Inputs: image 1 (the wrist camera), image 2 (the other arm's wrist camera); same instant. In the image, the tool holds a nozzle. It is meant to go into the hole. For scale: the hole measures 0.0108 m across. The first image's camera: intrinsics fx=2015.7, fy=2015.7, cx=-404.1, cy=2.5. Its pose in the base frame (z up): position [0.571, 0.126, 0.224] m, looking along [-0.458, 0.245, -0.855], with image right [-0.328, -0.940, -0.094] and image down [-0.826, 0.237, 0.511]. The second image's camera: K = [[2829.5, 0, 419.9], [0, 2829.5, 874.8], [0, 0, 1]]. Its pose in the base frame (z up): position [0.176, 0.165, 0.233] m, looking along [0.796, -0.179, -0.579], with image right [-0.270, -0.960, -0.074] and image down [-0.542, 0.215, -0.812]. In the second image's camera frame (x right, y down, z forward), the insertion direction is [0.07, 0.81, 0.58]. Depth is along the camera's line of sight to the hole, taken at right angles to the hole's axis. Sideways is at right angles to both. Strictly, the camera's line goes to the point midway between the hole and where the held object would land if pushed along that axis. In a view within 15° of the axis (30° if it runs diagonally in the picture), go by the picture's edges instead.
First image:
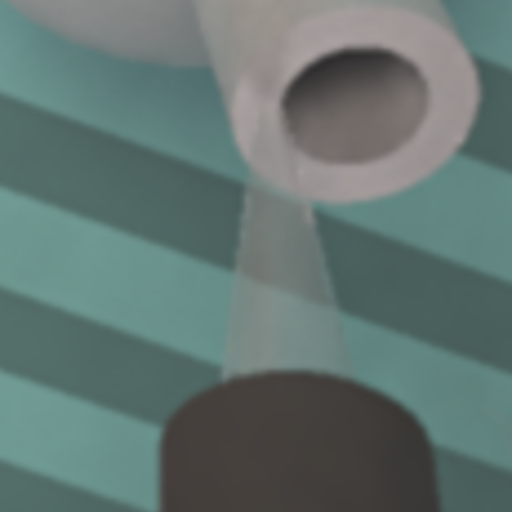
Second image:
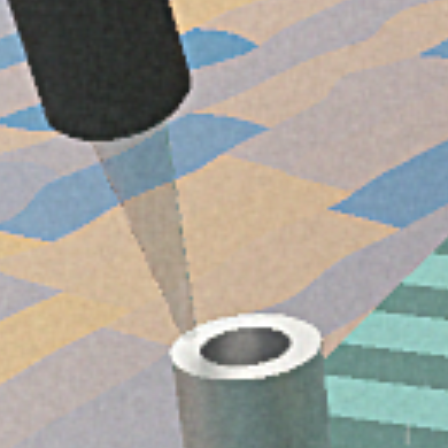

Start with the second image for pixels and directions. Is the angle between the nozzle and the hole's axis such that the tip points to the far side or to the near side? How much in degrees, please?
Far side, 9°

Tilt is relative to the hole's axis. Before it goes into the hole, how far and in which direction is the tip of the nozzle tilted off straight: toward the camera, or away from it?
9° away from the camera

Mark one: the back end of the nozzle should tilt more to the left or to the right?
right

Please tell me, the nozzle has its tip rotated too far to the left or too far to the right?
Too far to the right.

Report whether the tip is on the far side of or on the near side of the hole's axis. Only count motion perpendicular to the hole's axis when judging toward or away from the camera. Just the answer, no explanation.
Far side

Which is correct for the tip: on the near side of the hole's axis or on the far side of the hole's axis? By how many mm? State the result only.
Far side, 1.3 mm
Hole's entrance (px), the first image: (353,106)
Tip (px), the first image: (270,112)
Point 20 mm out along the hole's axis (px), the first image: (422,274)
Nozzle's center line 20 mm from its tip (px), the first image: (284,317)
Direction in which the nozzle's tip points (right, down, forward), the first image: [0.20, -0.65, 0.74]
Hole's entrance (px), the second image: (246,346)
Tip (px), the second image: (189,334)
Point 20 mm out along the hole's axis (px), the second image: (226,182)
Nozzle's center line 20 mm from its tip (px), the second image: (145,187)
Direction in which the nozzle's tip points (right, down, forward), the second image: [0.19, 0.69, 0.70]
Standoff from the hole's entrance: 1.6 mm
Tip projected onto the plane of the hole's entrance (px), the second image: (191,347)
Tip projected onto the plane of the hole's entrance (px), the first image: (266,99)

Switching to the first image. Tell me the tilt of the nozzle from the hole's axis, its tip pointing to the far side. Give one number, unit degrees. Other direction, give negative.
-7
